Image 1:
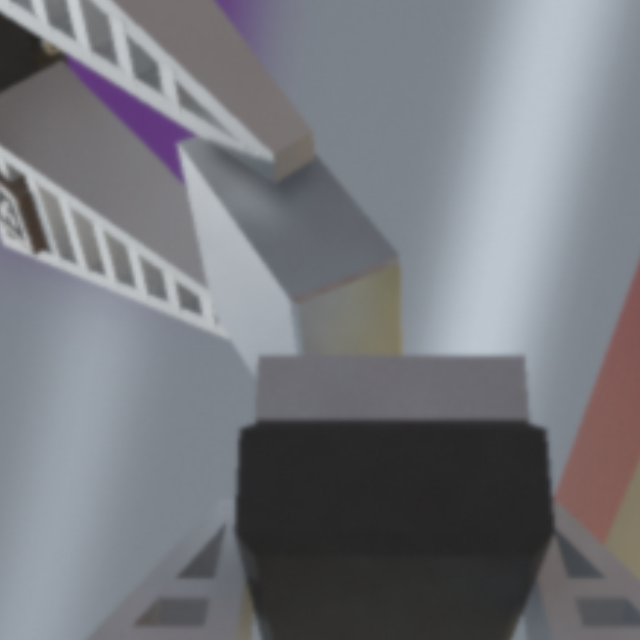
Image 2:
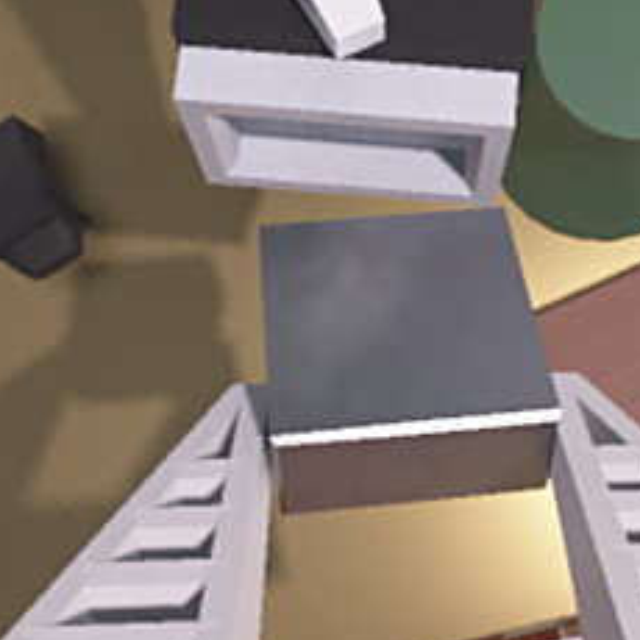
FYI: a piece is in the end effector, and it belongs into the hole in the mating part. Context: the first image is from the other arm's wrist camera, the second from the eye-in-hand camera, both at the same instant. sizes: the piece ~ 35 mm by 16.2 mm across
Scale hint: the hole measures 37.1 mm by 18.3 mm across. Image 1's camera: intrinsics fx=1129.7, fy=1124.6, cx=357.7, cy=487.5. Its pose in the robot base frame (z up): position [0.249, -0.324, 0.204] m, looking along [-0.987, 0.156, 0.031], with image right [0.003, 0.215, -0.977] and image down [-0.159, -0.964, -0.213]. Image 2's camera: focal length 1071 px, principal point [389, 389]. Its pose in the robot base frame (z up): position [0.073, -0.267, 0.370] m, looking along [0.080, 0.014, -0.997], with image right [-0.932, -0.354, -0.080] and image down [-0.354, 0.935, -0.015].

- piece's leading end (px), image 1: [354, 370]
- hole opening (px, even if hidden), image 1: [386, 453]
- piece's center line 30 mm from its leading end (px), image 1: [265, 248]
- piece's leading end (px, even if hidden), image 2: [382, 254]
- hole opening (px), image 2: [347, 157]
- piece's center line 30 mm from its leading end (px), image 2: [407, 411]
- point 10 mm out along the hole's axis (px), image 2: [340, 217]
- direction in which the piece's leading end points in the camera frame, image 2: [-0.11, -0.76, 0.64]
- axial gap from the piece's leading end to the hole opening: 16.9 mm
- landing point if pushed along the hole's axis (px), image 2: [392, 149]
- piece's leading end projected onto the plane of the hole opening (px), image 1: [354, 477]
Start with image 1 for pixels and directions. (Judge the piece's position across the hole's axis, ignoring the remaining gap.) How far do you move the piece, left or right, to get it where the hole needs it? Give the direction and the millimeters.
4.3 mm right
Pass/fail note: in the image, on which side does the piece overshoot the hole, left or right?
Left
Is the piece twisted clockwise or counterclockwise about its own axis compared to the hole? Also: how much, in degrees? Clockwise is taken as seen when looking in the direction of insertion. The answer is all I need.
0°
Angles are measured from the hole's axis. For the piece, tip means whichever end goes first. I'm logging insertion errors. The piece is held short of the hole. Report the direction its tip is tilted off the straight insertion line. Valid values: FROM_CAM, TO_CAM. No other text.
TO_CAM
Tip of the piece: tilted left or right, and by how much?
Right by 28°
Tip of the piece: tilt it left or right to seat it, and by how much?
Left by 28°
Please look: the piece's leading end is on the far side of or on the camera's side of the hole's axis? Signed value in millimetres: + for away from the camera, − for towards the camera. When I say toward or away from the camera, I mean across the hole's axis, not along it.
7.0
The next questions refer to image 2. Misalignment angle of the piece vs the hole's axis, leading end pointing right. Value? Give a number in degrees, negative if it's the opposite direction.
-9
